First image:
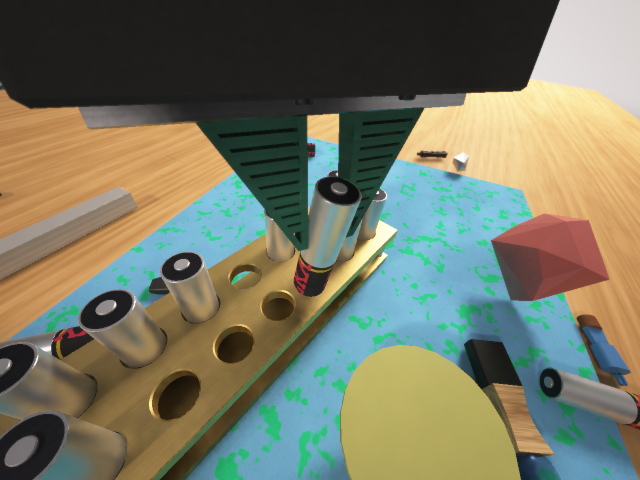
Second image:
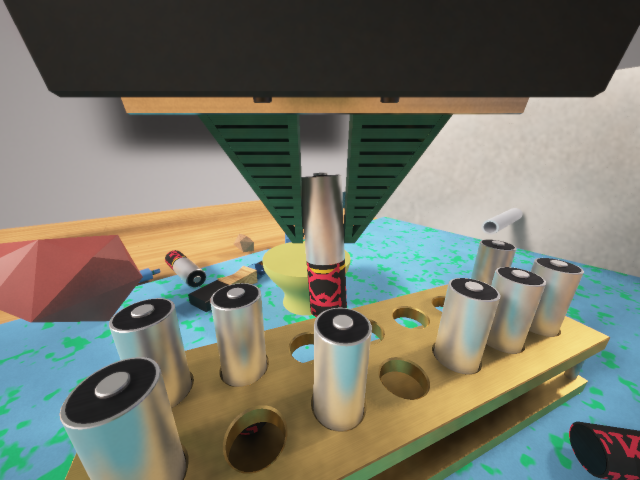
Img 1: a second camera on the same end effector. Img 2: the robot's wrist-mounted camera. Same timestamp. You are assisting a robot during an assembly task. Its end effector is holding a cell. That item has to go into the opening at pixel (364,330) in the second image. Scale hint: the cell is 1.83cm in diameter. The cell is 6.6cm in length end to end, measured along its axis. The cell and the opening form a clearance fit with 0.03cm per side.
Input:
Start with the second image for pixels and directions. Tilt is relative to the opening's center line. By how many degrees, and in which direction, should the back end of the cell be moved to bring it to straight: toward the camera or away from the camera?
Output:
5°, toward the camera

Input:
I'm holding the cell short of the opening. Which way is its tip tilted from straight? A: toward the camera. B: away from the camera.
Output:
A

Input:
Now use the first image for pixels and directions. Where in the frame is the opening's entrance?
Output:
(278, 304)

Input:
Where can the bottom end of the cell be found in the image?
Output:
(309, 282)

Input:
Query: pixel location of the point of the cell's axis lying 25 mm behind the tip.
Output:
(318, 255)

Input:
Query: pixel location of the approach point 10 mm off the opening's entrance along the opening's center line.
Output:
(277, 294)

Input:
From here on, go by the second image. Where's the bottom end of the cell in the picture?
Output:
(328, 309)

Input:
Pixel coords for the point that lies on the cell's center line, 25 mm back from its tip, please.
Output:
(325, 262)

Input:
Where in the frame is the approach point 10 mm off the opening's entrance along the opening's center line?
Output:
(366, 314)

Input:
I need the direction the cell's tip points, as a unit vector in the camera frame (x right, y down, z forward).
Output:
[0.06, 0.97, 0.25]

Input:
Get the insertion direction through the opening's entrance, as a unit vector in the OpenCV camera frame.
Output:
[-0.01, 0.94, 0.35]

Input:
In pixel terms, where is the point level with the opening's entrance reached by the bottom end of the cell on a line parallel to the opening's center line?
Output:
(328, 329)

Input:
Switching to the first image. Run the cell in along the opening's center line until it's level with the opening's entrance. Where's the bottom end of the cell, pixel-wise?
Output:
(308, 294)
